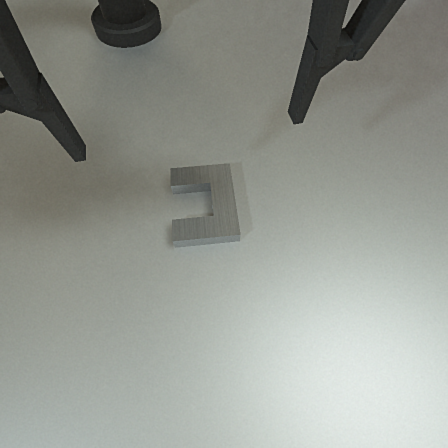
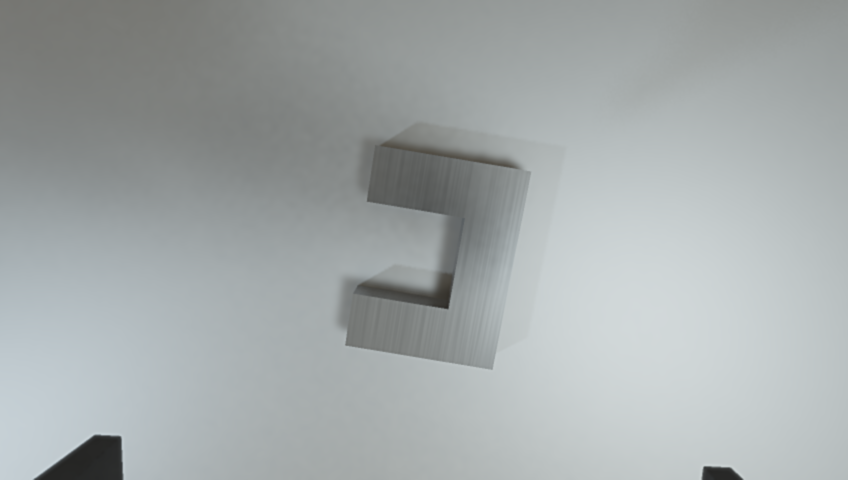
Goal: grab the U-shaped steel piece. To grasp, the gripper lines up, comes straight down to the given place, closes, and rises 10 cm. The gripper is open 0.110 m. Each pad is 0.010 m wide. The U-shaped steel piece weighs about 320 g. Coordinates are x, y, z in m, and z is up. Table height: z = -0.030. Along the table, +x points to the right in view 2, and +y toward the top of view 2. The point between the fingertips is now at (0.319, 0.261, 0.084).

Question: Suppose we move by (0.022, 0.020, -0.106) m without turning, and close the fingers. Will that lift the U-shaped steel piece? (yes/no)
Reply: yes

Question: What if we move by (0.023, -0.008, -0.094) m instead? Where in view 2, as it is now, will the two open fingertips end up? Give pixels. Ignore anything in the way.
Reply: (332, 339) and (635, 354)

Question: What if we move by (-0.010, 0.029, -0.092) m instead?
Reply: (236, 240) and (551, 255)

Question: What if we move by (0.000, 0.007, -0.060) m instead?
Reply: (234, 326) and (603, 344)

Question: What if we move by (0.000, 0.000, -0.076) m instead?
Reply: (252, 333) and (588, 350)

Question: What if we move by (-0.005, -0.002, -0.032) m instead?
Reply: (176, 398) and (618, 421)
